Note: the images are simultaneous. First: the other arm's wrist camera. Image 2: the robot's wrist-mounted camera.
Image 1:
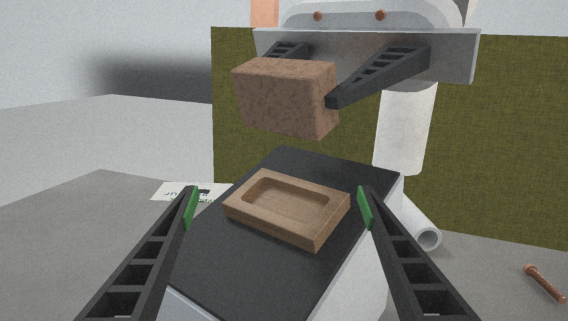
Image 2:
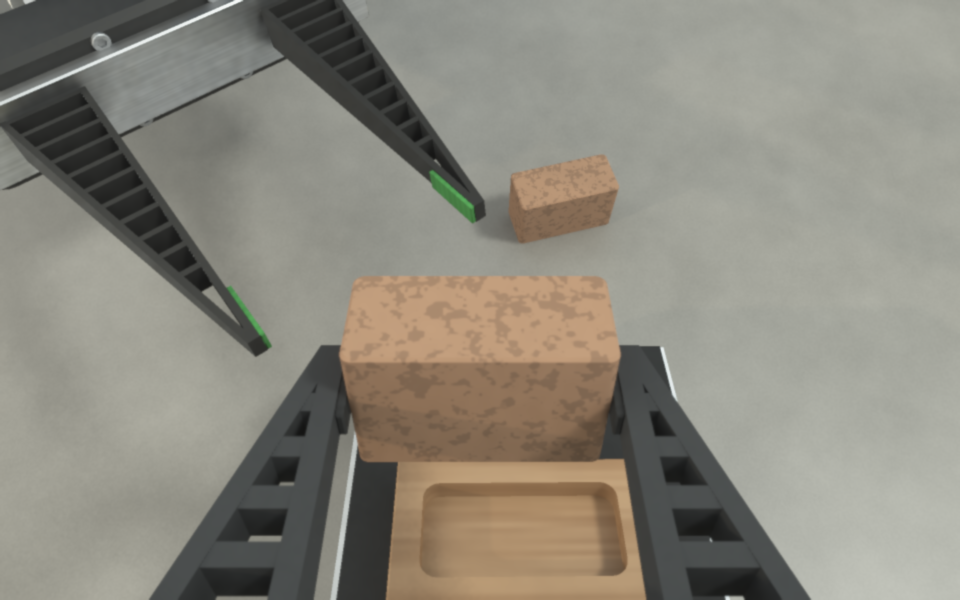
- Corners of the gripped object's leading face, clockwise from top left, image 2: [373, 380], [586, 380], [597, 461], [362, 461]
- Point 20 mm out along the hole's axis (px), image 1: [277, 166]
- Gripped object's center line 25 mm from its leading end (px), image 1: [280, 68]
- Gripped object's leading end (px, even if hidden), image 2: [479, 419]
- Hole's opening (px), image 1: [283, 198]
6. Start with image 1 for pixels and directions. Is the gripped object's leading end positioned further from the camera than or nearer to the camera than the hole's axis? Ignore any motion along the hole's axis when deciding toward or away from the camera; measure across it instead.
Nearer
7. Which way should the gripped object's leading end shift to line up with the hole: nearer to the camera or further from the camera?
Further
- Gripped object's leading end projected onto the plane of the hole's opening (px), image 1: [301, 199]
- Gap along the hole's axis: 43.1 mm
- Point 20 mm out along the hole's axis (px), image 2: [525, 476]
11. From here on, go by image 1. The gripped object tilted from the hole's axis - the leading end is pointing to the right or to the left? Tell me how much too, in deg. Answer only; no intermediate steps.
0°
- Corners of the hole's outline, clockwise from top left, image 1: [237, 199], [263, 175], [332, 197], [308, 226]
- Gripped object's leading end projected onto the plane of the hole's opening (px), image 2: [479, 540]
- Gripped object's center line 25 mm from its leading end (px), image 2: [480, 317]
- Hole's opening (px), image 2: [521, 527]
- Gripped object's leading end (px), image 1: [289, 124]
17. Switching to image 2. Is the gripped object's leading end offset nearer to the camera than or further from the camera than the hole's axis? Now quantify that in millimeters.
Nearer, 3.6 mm
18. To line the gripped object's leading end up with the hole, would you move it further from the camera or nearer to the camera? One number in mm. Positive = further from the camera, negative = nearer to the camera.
+3.6
